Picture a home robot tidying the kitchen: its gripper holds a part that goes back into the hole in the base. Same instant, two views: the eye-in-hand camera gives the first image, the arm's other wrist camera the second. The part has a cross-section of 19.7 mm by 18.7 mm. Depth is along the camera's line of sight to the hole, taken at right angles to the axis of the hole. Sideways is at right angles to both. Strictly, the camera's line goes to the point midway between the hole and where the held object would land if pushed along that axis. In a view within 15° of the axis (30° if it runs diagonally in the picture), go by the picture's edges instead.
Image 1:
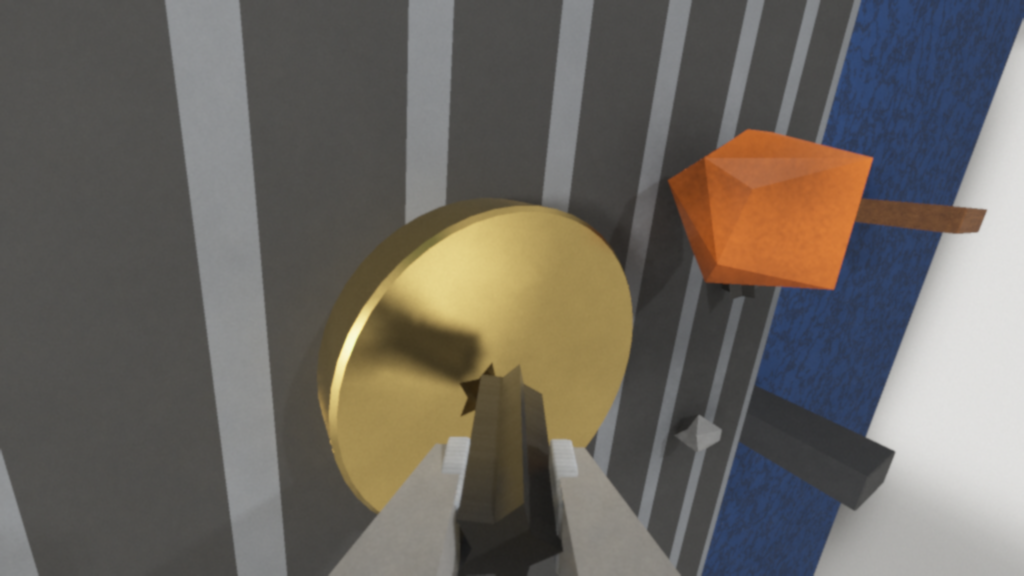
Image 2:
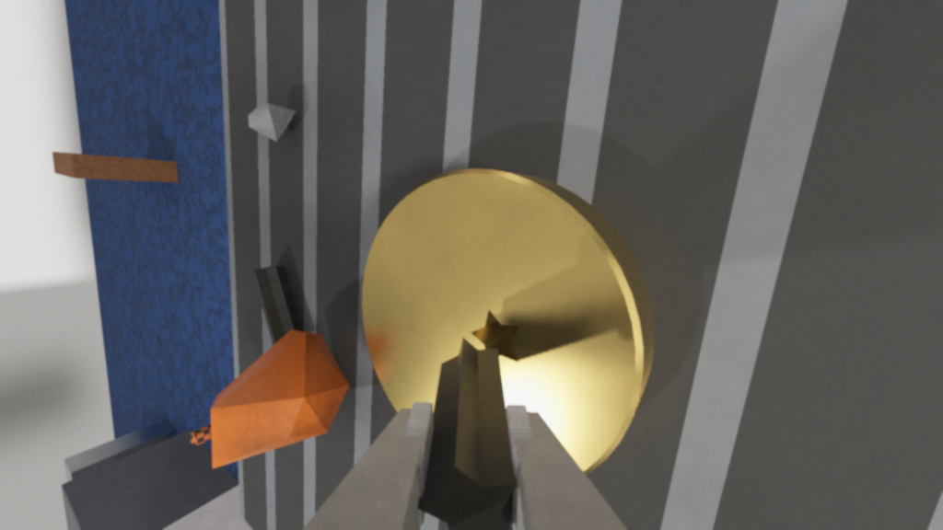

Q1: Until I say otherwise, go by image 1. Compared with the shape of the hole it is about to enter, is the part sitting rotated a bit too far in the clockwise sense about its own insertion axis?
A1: Yes
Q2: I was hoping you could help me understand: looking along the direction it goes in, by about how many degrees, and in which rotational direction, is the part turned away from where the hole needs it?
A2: 2° clockwise
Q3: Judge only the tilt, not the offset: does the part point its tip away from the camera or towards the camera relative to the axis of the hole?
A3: away
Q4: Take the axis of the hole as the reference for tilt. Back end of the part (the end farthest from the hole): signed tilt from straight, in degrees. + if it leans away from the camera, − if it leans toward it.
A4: -25°
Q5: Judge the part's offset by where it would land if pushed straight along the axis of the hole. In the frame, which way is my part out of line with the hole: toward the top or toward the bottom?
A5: top
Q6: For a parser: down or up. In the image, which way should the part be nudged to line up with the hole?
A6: down
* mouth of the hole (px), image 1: (483, 392)
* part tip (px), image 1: (508, 393)
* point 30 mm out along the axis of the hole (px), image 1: (536, 447)
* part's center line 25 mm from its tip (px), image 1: (507, 445)
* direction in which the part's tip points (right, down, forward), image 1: [0.02, -0.23, 0.97]
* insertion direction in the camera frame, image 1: [-0.53, -0.27, 0.81]
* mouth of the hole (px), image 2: (496, 338)
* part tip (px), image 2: (472, 364)
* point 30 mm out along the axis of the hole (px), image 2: (444, 370)
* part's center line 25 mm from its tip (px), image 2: (471, 412)
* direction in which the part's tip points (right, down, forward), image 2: [0.02, -0.23, 0.97]
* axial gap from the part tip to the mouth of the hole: 12 mm
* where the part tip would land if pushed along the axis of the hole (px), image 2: (490, 352)
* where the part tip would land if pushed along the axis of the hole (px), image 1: (489, 375)
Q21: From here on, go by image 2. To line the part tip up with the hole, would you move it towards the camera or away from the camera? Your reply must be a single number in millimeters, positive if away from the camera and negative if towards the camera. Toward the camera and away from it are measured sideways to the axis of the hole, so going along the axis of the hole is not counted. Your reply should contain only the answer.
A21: -5
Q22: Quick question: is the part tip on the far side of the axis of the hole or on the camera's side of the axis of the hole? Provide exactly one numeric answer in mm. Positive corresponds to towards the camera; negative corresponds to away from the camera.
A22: -5
